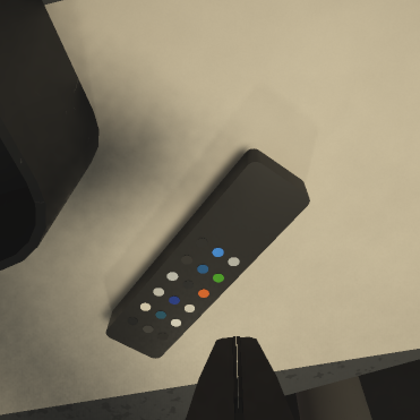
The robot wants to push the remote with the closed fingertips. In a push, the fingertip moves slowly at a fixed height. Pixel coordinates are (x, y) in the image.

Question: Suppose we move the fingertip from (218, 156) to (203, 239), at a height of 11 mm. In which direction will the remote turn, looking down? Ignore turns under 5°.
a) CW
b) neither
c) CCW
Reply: a
